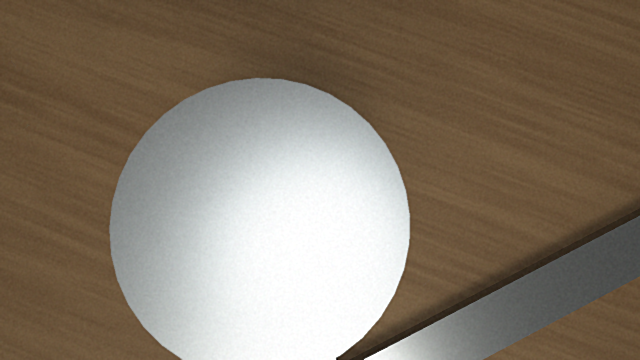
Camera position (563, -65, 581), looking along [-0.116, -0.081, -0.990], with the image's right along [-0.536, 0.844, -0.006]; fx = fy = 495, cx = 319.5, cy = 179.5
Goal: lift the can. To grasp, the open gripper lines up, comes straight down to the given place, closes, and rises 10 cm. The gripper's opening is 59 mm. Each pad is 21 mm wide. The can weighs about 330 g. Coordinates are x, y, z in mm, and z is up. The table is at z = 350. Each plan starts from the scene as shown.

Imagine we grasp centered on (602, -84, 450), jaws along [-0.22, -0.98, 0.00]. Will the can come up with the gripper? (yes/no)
no

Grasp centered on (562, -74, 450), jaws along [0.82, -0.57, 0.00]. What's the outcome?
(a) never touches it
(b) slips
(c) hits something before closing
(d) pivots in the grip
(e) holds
c
